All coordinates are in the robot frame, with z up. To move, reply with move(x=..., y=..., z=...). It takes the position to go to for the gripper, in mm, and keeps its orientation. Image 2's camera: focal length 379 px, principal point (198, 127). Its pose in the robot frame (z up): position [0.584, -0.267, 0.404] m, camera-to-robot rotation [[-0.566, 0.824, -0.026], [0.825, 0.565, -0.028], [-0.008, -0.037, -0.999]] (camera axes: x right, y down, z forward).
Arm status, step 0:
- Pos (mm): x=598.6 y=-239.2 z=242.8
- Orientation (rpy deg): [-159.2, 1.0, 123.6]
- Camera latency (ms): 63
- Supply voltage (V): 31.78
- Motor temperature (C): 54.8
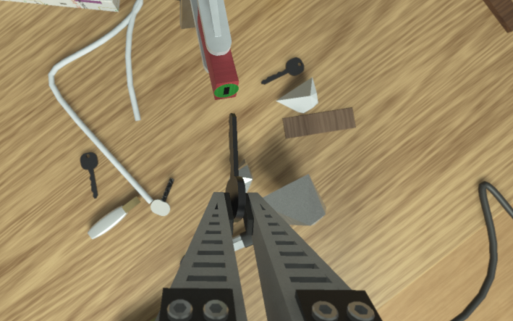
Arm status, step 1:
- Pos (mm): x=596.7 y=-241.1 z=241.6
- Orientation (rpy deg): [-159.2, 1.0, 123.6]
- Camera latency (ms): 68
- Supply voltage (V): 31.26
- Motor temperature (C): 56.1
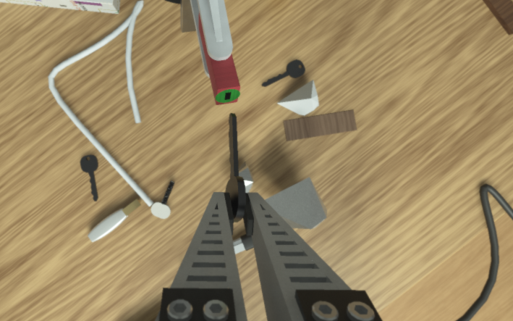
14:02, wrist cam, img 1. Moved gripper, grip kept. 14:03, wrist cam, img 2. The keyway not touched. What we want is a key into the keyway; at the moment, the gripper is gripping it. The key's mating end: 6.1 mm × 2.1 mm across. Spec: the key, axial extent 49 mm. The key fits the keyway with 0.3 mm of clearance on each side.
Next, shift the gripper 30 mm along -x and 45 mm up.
move(x=566.7, y=-241.1, z=286.6)
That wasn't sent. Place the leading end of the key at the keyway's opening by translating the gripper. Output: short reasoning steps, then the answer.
Now at x=596.7 y=-241.1 z=241.6
Move by x=-6.2 y=-6.5 z=-2.4
x: 596.7 - 6.2 = 590.5
y: -241.1 - 6.5 = -247.6
z: 241.6 - 2.4 = 239.2
Answer: move(x=590.5, y=-247.6, z=239.2)
